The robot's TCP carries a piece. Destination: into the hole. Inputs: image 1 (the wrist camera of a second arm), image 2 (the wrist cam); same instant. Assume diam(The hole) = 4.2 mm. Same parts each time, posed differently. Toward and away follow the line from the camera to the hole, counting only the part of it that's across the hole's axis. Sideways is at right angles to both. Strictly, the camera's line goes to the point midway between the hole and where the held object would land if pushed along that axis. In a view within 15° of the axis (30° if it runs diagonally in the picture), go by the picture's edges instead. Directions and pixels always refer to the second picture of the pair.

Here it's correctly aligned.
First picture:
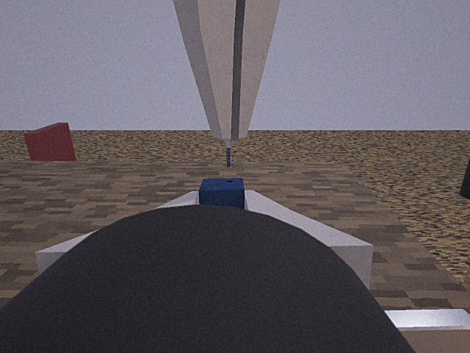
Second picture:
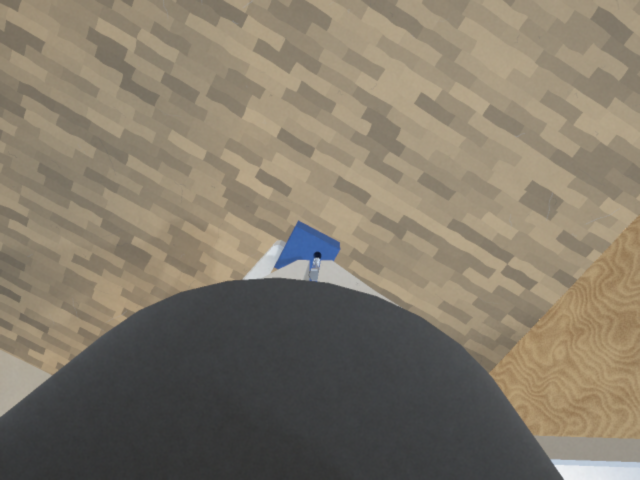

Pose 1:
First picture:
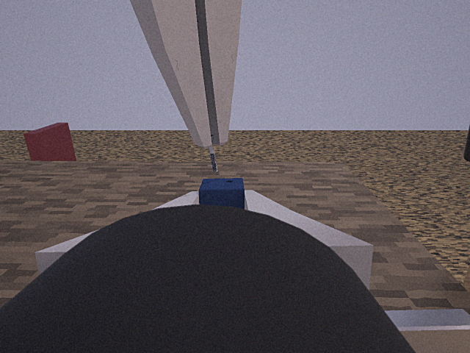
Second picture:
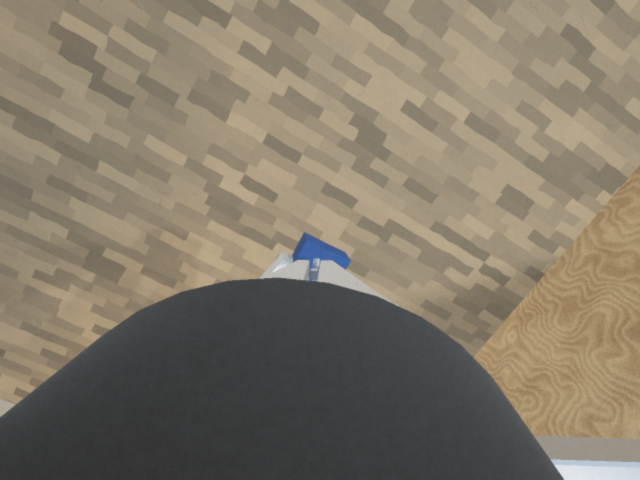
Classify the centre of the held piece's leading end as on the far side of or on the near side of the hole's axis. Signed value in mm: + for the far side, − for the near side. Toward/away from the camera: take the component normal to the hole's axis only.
-7.4
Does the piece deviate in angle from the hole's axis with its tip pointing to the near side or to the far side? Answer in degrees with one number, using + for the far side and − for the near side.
+3
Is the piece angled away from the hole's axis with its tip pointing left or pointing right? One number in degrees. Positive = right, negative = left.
+7
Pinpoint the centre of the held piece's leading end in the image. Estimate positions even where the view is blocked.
[316, 260]
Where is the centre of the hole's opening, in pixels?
[328, 268]
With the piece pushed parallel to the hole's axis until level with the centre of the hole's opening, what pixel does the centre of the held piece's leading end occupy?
[315, 257]

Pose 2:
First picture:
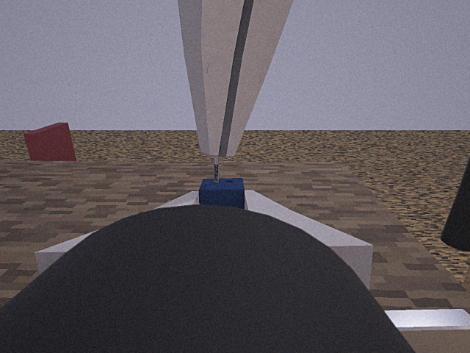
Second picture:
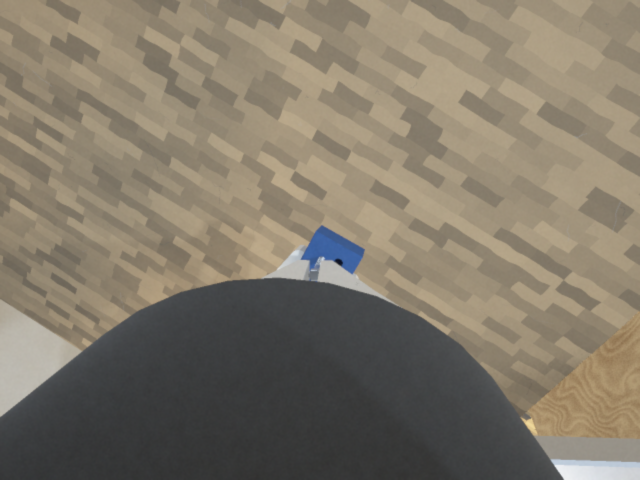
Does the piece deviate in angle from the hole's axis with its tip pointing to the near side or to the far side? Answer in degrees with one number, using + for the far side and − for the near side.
-2
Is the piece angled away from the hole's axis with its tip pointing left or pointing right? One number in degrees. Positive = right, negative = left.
-3
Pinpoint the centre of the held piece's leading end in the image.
[321, 259]
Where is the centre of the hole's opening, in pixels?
[338, 262]
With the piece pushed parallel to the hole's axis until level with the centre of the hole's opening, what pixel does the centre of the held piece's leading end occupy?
[321, 259]

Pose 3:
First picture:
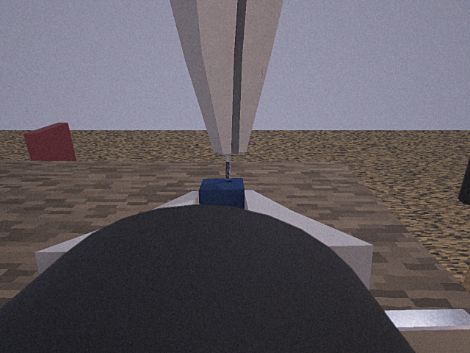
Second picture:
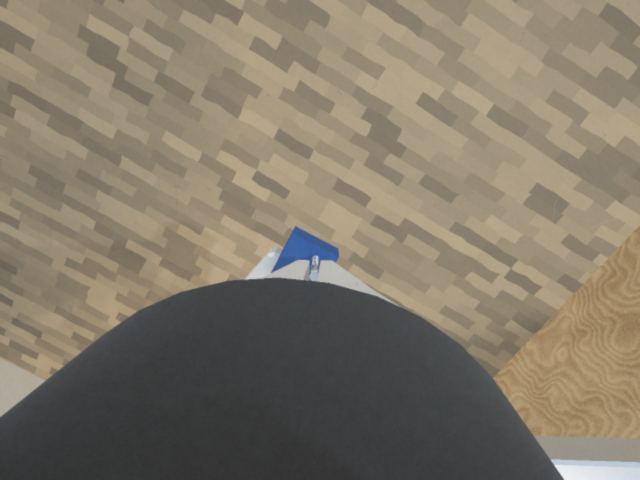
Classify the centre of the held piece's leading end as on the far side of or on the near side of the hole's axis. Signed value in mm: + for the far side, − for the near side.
-2.7
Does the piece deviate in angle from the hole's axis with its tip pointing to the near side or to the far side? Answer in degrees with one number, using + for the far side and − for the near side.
-4
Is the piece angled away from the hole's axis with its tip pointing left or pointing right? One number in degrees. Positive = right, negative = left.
-2
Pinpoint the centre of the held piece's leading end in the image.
[315, 258]
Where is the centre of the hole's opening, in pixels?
[315, 263]
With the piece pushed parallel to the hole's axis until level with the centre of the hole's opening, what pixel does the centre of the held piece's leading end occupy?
[315, 257]

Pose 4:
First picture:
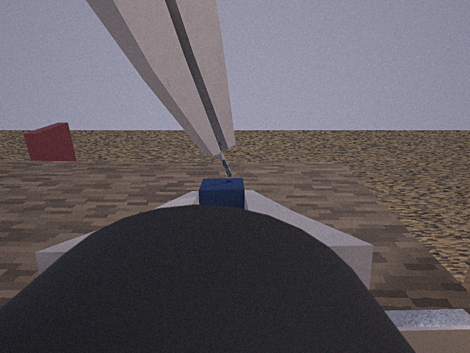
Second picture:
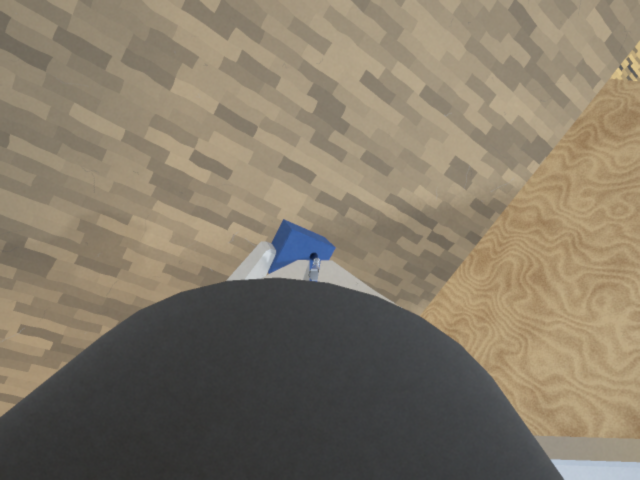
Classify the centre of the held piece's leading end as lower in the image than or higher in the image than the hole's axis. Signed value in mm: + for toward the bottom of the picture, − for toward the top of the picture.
+0.9
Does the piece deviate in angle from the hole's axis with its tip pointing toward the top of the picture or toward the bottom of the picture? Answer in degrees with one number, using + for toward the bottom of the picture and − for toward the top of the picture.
+7
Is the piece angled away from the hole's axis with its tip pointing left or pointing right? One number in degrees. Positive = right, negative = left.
+20
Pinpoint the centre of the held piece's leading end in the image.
[316, 260]
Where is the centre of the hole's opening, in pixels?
[313, 256]
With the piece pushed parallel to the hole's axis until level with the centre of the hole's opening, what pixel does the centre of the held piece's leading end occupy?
[314, 258]
